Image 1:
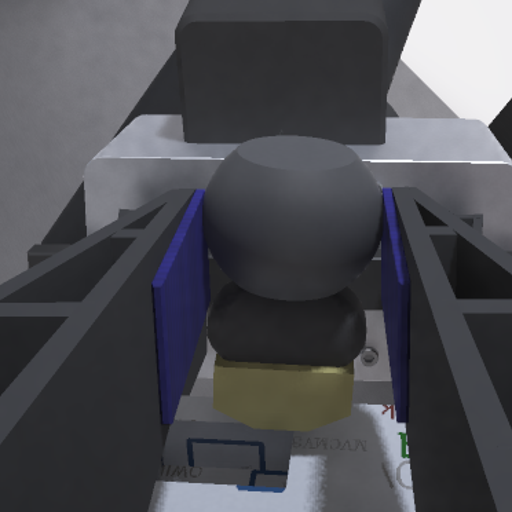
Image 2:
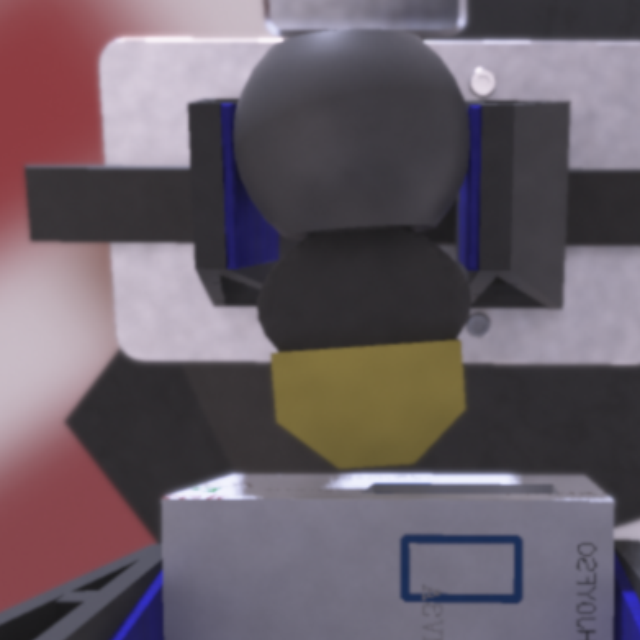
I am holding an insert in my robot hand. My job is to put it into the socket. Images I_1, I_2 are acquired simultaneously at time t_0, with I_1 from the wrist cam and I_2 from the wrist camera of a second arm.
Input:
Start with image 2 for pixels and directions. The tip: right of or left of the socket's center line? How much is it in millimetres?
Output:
8.5 mm left

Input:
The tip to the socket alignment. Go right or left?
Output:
Right

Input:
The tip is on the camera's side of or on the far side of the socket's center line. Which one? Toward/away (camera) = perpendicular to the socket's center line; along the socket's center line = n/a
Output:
Camera's side

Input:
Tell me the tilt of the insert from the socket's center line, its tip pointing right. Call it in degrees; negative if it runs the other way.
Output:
3.9

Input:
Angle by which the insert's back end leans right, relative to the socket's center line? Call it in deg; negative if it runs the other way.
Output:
-3.9

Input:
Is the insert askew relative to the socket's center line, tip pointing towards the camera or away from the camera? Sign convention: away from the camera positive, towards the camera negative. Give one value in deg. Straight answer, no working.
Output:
4.0

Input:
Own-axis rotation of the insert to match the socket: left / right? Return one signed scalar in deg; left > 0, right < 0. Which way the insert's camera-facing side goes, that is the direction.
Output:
3.7
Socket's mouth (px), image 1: [219, 451]
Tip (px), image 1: [281, 420]
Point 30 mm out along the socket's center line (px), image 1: [205, 267]
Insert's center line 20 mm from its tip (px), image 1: [288, 295]
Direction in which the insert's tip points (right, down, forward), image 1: [-0.06, 0.94, 0.33]
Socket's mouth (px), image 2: [460, 488]
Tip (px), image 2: [377, 463]
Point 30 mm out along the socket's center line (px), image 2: [460, 195]
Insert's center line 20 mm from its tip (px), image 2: [362, 261]
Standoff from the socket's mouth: 2.8 mm
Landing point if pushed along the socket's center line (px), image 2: [377, 491]
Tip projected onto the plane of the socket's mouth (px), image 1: [282, 435]

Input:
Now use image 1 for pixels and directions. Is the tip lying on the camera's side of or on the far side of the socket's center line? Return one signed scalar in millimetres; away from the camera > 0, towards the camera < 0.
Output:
1.7
